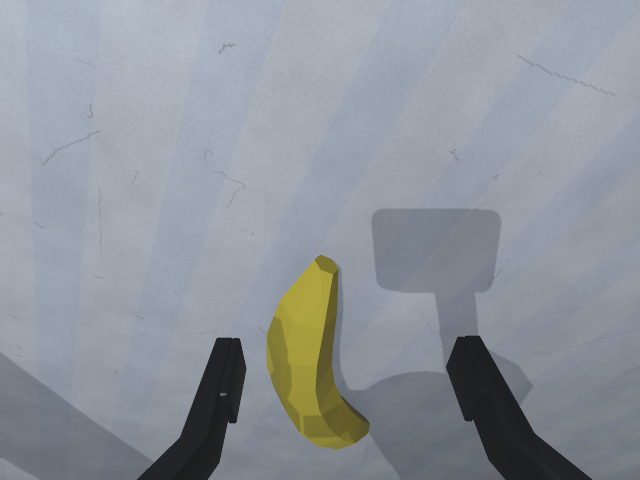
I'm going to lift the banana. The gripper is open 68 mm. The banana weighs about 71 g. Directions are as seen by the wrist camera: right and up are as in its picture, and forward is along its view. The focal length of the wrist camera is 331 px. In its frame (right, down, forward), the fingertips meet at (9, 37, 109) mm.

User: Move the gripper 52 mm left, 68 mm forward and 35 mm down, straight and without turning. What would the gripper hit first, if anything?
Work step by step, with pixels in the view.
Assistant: Path of the gripper's tip: (347, 352) to (238, 374)
Height above the table: 43 mm to 8 mm
After 68 mm, a finger hits the banana at (328, 380).
Answer: The banana

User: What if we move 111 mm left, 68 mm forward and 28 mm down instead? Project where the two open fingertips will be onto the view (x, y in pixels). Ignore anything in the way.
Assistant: (64, 362) and (192, 361)

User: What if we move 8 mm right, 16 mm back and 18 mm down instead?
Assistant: (259, 436) and (501, 433)

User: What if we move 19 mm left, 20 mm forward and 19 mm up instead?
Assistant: (207, 287) and (382, 286)

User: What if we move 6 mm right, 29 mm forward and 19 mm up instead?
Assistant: (273, 284) and (436, 283)

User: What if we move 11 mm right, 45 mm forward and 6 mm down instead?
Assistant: (290, 334) and (436, 333)

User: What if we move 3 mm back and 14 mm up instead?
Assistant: (241, 311) and (455, 310)
